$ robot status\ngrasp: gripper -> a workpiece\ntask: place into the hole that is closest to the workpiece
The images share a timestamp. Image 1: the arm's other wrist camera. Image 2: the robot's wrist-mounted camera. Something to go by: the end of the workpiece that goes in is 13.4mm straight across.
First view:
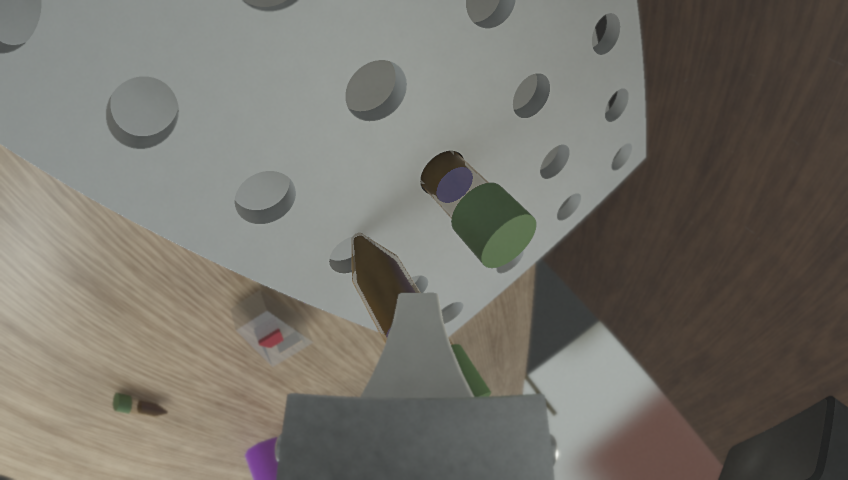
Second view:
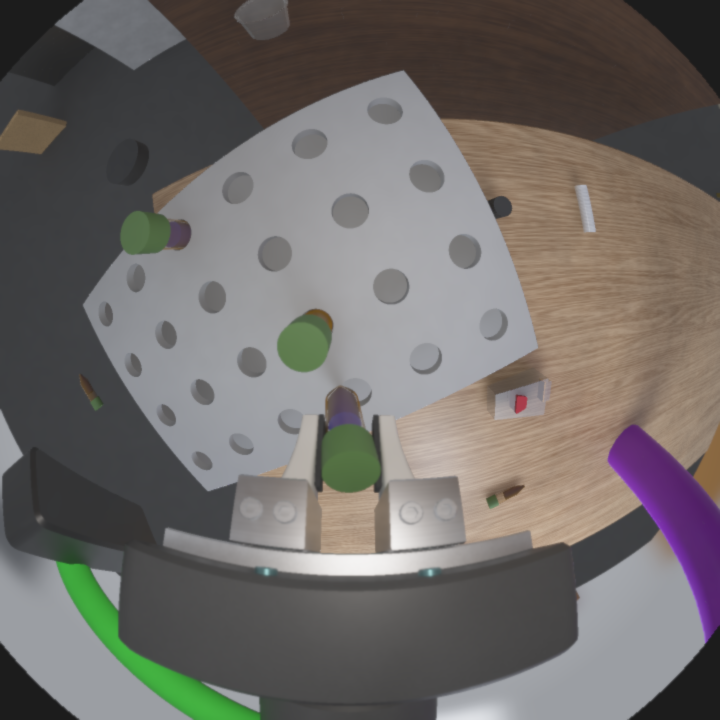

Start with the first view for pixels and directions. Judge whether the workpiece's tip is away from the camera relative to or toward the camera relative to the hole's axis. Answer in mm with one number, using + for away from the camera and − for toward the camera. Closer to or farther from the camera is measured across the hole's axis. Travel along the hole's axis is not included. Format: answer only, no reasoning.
-6.1
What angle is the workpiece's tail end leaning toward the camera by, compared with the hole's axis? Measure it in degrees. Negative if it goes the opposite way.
-7
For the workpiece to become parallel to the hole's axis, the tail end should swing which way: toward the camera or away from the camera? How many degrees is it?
toward, 7 degrees
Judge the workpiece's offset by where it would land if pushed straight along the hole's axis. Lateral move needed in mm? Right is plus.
-3.5 mm
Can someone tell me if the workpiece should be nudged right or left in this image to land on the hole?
It should be nudged left.
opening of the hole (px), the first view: (353, 254)
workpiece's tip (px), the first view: (357, 237)
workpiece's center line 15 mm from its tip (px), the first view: (381, 279)
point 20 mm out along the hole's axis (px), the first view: (383, 307)
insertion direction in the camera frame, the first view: [-0.50, -0.64, 0.58]
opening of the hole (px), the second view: (355, 393)
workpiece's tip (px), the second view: (340, 388)
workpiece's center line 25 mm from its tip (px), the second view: (344, 419)
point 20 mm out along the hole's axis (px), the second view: (354, 417)
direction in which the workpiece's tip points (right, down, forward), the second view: [-0.10, -0.35, 0.93]
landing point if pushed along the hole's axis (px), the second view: (340, 388)
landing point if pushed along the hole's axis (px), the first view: (356, 235)
